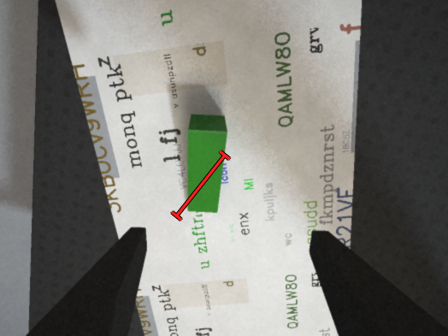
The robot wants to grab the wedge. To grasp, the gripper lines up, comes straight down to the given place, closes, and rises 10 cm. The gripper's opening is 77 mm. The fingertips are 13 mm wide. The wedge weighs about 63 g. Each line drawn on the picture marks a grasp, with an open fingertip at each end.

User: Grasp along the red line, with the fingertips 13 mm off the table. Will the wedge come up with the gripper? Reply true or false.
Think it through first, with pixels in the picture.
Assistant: Open fingertips: (176, 215) and (224, 155)
Way in: a finger hits the wedge at (223, 157).
Answer: false
